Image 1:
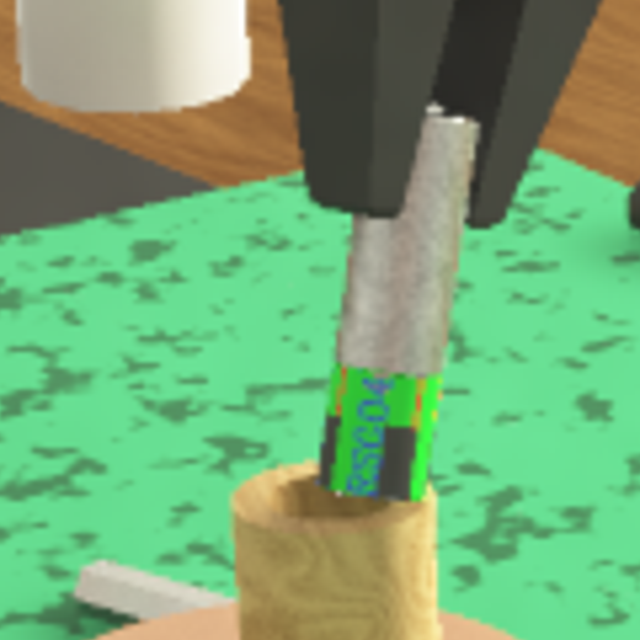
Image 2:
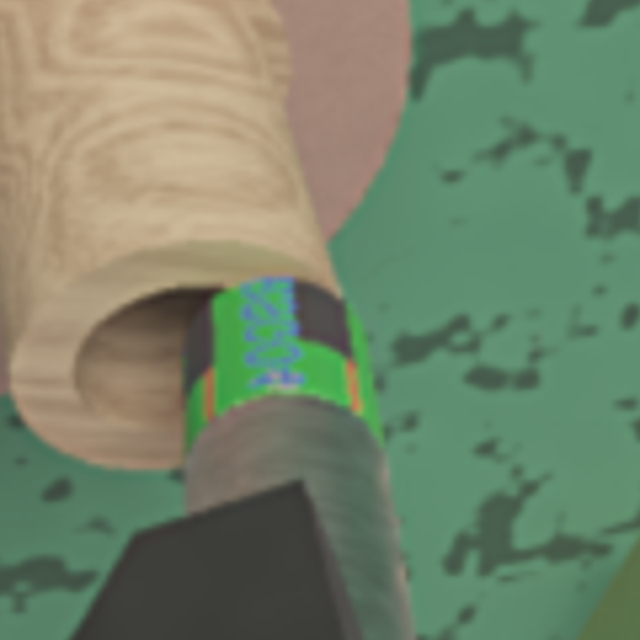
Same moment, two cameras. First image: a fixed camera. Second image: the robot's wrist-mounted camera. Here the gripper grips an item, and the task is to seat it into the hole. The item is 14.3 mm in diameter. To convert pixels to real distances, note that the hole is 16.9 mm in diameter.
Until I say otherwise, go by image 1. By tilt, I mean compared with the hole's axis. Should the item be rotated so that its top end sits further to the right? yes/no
no
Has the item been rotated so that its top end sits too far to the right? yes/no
yes
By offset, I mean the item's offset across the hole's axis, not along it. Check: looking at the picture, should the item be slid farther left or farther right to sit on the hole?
Farther left
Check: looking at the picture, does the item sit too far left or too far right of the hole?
Too far right
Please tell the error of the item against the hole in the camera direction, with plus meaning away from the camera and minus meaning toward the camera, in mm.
-5.1 mm
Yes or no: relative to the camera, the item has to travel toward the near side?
No
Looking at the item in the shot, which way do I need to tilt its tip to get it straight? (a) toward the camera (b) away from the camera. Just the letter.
b
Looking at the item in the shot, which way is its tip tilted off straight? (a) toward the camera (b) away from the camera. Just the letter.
a
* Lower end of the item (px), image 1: (370, 493)
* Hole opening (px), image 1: (332, 496)
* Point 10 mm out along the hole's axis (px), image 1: (328, 425)
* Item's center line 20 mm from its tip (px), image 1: (391, 341)
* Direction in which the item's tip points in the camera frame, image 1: [-0.15, 0.99, 0.07]
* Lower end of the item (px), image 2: (275, 355)
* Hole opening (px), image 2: (182, 360)
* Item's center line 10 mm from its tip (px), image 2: (281, 427)
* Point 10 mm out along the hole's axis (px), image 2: (204, 460)
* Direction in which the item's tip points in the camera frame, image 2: [-0.09, -0.48, 0.87]
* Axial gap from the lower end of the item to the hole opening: 2.3 mm
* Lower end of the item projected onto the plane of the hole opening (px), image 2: (269, 333)
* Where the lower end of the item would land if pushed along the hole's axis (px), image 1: (370, 509)
